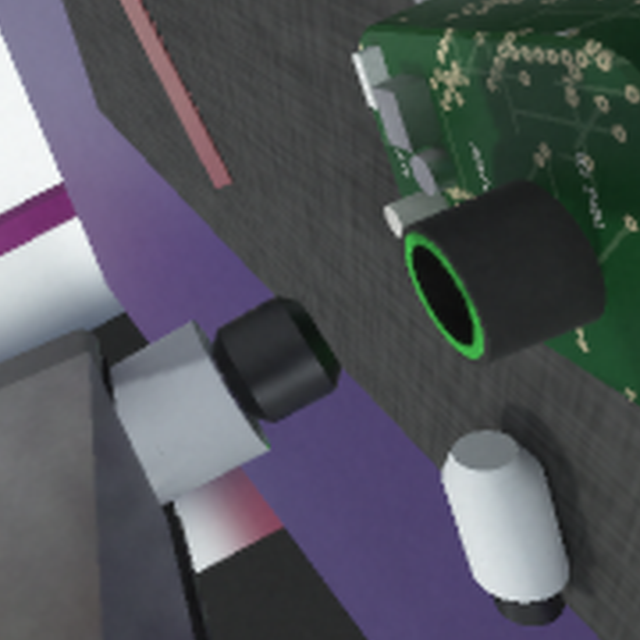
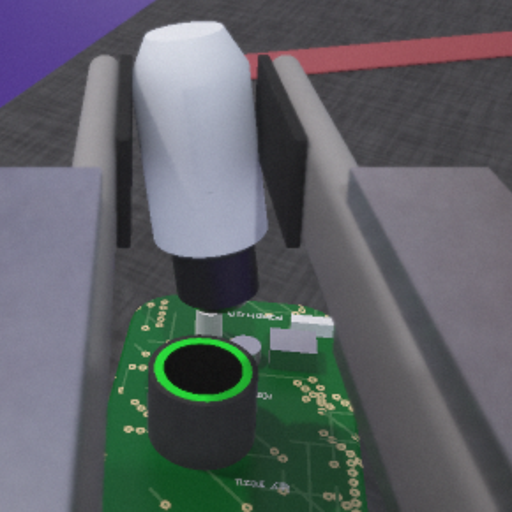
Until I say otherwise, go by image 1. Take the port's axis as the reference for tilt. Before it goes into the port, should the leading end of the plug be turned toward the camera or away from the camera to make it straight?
away
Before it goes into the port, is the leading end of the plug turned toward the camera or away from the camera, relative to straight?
toward
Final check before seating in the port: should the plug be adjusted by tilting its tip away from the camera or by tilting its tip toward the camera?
It should be adjusted by tilting its tip 7° away from the camera.
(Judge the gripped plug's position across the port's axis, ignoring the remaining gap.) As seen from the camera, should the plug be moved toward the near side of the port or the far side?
far
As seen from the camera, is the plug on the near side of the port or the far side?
near
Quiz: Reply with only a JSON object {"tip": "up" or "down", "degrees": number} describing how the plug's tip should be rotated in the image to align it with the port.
{"tip": "down", "degrees": 6}
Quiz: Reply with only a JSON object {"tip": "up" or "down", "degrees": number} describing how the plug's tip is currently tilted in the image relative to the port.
{"tip": "up", "degrees": 6}
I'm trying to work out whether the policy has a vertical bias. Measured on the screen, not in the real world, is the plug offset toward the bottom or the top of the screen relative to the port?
Top
